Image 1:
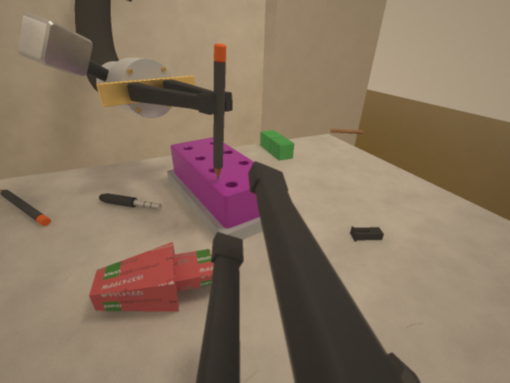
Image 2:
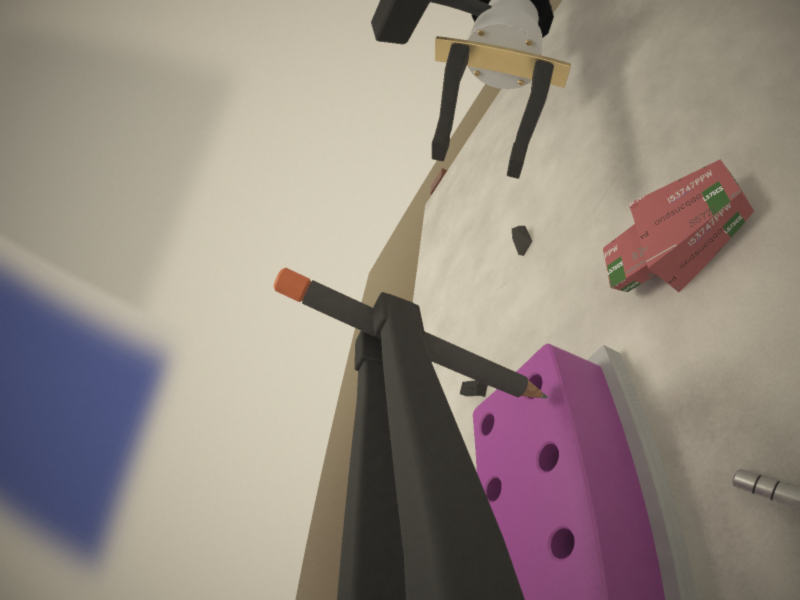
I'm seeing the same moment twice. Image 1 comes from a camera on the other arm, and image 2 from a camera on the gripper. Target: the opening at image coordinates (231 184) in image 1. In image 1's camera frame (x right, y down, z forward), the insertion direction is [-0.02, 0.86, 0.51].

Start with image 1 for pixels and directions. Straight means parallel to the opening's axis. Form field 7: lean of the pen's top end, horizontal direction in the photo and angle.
Right, 4°
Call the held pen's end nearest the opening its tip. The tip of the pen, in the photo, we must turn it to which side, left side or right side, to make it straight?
right
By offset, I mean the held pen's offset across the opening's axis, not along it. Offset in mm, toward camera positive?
-7 mm
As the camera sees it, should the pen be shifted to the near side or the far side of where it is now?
the near side
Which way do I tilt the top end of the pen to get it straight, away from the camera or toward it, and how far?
Away from the camera, 5 degrees
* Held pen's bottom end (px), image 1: (217, 179)
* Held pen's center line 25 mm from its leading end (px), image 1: (218, 153)
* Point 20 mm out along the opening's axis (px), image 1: (231, 162)
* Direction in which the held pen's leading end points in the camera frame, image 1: [-0.09, 0.82, 0.57]
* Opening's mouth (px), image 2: (532, 386)
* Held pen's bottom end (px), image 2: (547, 397)
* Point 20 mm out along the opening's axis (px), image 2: (494, 372)
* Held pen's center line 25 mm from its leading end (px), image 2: (494, 375)
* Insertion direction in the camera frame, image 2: [0.90, 0.36, 0.24]
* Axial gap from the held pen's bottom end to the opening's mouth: 2 mm
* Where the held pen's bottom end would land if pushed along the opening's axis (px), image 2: (550, 398)
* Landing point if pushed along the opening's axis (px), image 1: (217, 181)
